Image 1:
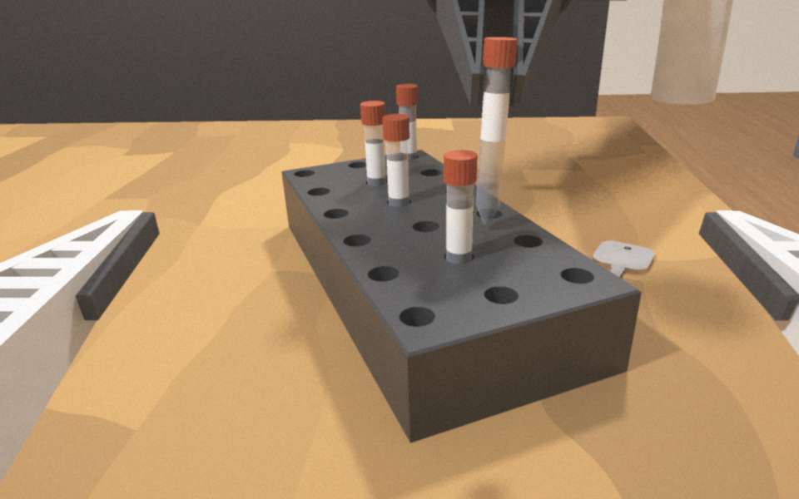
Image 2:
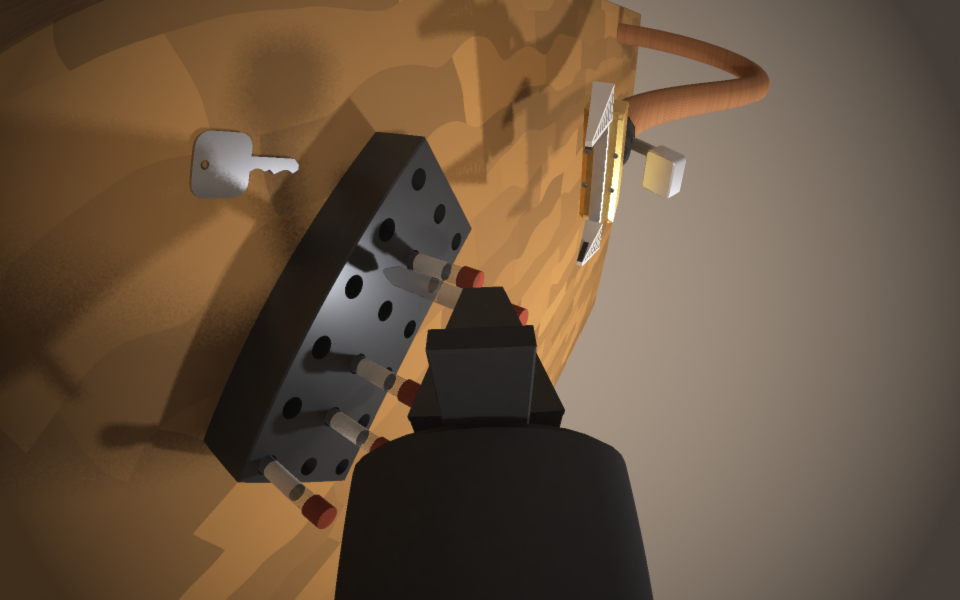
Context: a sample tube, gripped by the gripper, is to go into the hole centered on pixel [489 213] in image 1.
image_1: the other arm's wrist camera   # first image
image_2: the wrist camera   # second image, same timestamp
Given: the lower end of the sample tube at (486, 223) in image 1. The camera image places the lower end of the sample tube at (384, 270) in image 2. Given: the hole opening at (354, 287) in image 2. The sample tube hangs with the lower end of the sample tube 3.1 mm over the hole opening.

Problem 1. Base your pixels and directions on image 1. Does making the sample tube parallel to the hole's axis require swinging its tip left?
no

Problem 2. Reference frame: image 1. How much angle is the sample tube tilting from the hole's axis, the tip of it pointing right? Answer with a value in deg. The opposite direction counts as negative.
-2

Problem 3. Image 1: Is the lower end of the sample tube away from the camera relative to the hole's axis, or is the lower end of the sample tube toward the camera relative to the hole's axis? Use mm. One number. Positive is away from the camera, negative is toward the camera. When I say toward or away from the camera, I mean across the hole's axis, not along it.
-18.6

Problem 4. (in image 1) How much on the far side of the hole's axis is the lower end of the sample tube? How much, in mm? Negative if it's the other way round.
-18.6

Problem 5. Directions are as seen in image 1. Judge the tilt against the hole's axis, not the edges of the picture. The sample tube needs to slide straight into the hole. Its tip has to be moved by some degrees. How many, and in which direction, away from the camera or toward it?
3 degrees, away from the camera.

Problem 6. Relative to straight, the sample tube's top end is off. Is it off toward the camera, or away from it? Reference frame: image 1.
away
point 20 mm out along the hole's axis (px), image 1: (490, 173)
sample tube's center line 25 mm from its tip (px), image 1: (490, 168)
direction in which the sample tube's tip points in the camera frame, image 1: [-0.01, 0.91, 0.42]
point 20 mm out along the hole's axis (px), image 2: (384, 300)
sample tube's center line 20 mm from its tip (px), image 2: (414, 282)
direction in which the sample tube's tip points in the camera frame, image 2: [-0.84, -0.31, 0.43]
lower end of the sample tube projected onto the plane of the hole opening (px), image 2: (379, 269)
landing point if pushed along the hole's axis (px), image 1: (486, 230)

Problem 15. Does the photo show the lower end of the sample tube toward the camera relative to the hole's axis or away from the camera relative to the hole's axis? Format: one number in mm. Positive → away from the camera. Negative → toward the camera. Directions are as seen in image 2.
13.4

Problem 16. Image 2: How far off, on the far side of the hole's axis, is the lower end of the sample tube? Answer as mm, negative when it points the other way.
13.4
